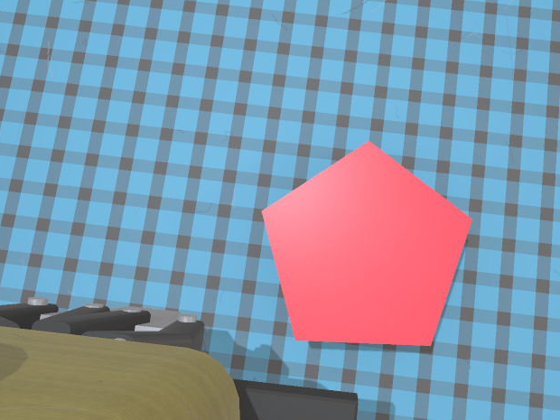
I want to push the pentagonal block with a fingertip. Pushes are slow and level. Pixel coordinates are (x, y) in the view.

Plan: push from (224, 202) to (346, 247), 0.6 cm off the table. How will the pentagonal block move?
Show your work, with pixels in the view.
In the view, it goes mostly right.
The center of mass is at (363, 250).
The push's line passes through the center of mass.
Pushing right, through the center of mass, slides it with almost no turn.
Answer: It slides along with almost no turn.
